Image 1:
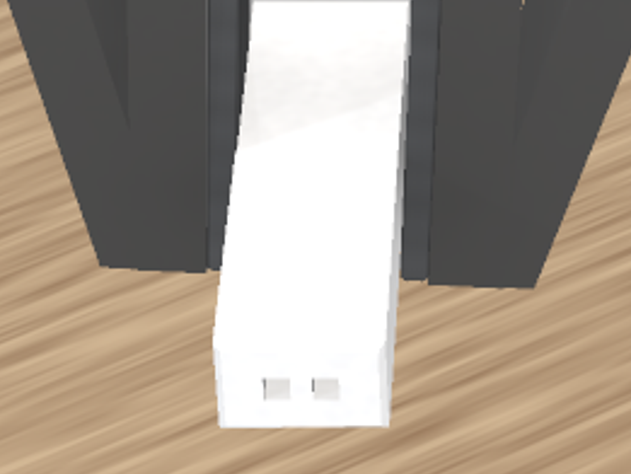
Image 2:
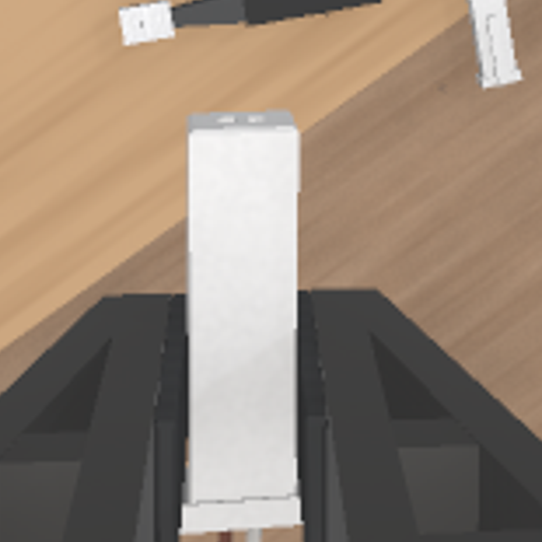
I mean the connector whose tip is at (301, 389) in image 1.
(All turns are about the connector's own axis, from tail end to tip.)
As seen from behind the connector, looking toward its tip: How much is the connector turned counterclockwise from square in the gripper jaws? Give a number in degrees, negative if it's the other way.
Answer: -4
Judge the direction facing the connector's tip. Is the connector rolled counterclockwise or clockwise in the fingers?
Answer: counterclockwise
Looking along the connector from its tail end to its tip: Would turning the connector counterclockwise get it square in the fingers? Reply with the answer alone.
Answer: yes
